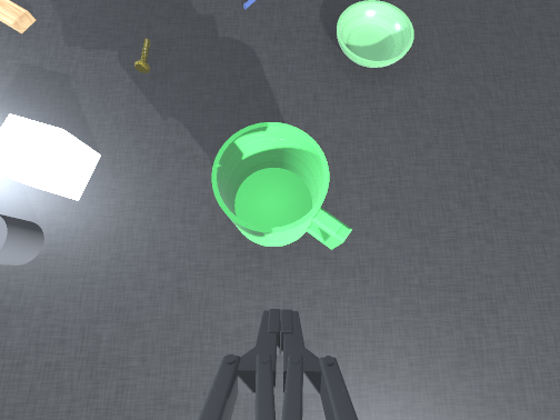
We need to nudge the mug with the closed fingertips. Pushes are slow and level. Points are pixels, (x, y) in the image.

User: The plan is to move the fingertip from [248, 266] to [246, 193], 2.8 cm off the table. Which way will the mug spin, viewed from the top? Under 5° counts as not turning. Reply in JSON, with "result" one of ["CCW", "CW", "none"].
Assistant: {"result": "CW"}
